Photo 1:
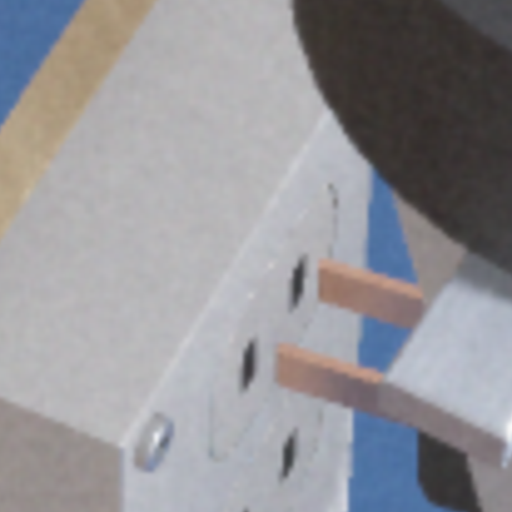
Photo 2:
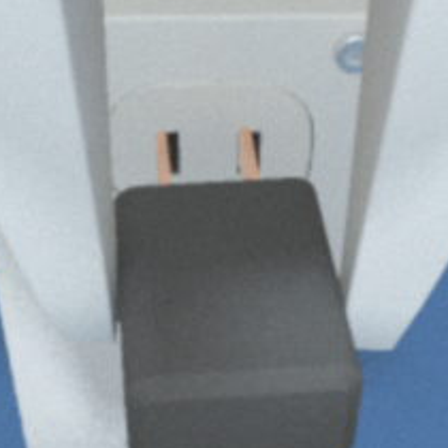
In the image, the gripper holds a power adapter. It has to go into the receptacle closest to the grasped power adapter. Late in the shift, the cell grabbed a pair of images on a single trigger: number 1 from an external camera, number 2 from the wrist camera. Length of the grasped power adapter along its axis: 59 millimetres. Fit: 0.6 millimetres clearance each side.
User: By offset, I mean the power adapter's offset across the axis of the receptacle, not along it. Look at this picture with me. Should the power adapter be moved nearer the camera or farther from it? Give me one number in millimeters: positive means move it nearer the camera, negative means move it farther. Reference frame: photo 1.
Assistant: -4.0 mm
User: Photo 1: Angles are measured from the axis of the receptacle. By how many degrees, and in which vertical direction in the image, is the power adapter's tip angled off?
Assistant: 5° down
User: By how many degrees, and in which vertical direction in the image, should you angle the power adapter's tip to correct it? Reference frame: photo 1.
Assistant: 5° up
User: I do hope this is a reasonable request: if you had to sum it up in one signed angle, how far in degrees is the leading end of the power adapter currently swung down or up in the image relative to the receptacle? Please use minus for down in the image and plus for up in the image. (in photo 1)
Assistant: -5°
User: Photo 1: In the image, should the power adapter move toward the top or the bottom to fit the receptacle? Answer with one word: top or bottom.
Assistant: bottom
